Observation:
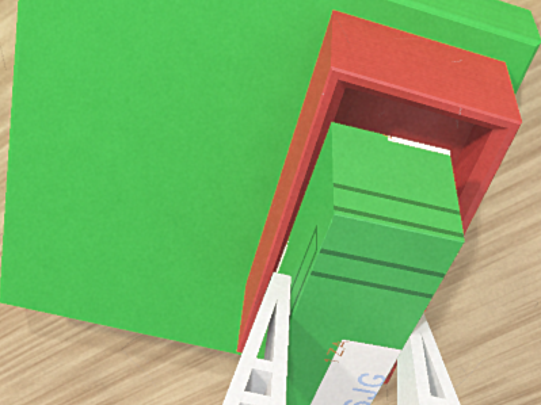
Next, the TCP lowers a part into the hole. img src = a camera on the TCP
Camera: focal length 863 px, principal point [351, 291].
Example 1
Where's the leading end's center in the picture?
[340, 253]

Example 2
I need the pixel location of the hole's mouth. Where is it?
[363, 251]

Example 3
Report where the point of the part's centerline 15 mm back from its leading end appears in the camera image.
[342, 313]

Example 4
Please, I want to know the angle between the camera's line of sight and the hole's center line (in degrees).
39

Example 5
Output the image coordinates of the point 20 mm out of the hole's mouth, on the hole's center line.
[364, 321]

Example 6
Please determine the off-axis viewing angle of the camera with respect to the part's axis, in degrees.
45

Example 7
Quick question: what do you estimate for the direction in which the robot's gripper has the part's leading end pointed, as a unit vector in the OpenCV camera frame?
[-0.03, -0.74, 0.67]

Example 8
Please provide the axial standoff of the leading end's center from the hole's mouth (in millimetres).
5.4

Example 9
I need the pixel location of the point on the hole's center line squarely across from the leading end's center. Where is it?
[363, 268]

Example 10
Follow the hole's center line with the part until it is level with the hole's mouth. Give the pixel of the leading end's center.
[340, 235]

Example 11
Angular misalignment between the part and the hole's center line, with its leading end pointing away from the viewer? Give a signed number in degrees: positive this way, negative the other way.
-6

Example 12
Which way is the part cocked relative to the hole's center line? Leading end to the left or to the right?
left

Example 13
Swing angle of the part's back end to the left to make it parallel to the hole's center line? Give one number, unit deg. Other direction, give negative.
2

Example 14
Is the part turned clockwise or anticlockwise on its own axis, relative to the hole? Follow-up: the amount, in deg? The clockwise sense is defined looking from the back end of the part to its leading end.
0 deg

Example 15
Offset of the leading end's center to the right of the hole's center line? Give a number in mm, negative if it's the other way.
-4.5

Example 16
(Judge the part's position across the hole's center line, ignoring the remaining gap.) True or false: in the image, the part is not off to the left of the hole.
False

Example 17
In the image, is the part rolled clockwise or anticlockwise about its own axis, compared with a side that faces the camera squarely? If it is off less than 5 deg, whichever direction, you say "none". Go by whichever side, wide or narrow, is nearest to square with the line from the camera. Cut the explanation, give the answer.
clockwise

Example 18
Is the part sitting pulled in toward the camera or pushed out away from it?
Pulled in toward the camera, 3.9 mm.

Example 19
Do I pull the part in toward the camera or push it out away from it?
Push it out away from the camera, 3.9 mm.

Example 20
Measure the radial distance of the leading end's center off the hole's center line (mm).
5.9
